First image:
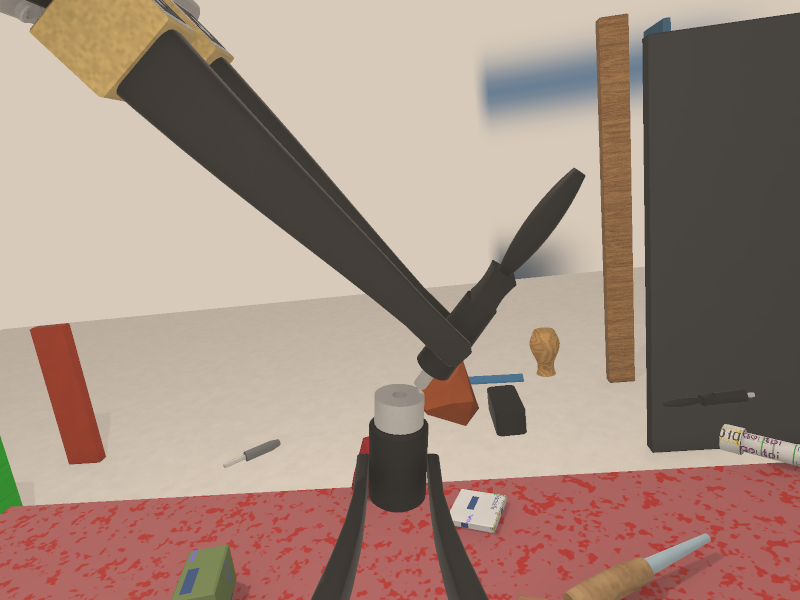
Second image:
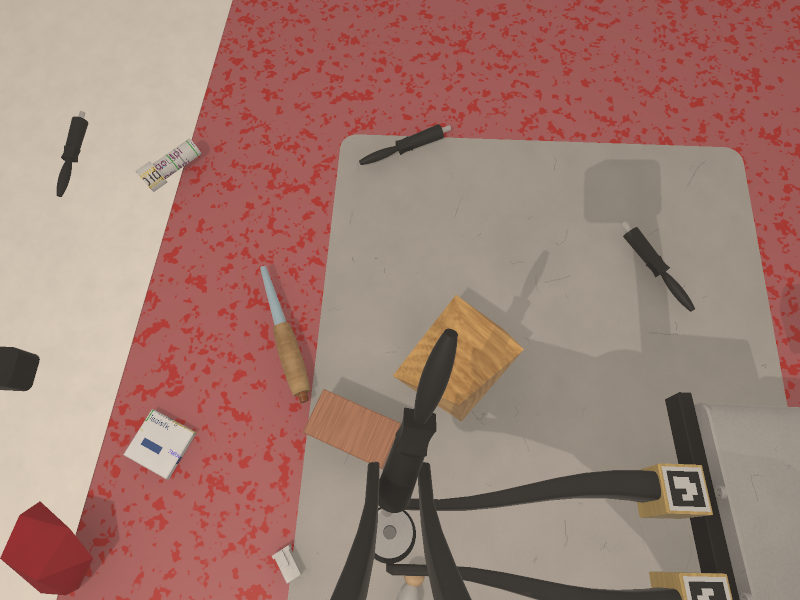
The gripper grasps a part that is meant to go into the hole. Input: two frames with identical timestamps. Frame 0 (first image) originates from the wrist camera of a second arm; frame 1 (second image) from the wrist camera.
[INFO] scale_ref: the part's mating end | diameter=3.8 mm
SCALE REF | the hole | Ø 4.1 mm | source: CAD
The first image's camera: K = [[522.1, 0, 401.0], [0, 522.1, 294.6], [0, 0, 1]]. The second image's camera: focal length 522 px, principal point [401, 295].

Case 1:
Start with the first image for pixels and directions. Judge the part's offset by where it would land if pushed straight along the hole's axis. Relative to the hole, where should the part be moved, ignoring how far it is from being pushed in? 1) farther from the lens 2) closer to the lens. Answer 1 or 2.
2
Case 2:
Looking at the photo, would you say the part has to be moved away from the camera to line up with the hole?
No
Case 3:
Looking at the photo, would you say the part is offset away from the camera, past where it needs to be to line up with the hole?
Yes
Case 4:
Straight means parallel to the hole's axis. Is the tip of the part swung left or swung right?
It's swung left.
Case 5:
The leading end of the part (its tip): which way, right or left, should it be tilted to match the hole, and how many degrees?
Right, 29.2°
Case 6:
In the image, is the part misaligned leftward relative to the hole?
No
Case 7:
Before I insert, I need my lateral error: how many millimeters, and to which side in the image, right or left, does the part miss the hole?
5.7 mm, right
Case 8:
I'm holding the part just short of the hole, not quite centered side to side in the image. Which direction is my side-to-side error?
Rightward.
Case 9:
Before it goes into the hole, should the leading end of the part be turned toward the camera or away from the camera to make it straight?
toward
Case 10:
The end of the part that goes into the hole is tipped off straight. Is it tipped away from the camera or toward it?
away
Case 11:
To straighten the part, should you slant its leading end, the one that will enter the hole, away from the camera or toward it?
toward
